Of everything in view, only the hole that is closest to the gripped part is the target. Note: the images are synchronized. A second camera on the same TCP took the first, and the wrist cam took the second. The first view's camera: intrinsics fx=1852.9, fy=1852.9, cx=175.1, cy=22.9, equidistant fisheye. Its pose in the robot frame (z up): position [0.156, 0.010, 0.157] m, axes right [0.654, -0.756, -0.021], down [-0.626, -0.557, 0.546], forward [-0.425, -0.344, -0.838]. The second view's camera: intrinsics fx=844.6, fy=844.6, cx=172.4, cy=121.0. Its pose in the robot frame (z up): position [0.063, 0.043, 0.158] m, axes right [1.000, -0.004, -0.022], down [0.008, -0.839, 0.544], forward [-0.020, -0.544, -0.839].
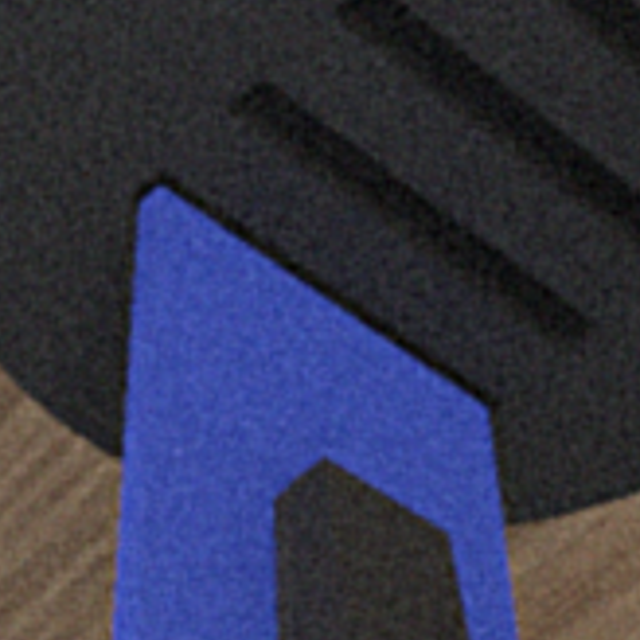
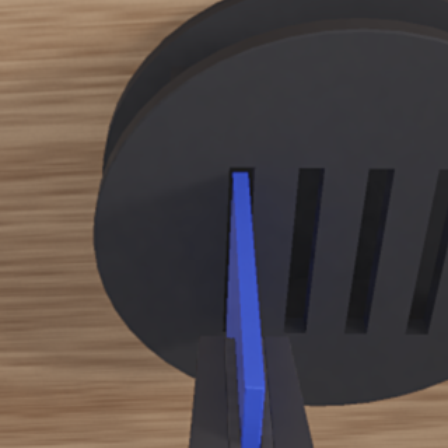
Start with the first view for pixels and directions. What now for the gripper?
It's lined up and straight, so guide it straight in.
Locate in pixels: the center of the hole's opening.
[324, 307]
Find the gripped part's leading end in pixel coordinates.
[322, 311]
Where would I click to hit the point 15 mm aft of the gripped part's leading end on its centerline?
[328, 423]
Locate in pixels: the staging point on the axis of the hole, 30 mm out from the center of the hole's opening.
[338, 545]
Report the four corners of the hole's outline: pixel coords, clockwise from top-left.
[125, 199], [161, 167], [503, 403], [467, 429]
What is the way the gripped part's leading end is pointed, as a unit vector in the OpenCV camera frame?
[0.03, -0.55, 0.84]
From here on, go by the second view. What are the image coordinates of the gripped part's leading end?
[236, 256]
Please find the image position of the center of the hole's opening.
[237, 255]
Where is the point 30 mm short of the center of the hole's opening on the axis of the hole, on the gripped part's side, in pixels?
[245, 369]
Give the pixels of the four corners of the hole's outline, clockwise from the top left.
[229, 167], [255, 167], [245, 332], [222, 332]
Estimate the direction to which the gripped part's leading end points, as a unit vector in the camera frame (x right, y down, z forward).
[0.03, -0.54, 0.84]
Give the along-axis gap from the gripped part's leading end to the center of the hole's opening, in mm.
0 mm
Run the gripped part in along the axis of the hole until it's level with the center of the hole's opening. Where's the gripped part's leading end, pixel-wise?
[236, 255]
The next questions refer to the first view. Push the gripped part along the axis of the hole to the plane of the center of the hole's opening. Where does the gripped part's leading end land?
[322, 309]
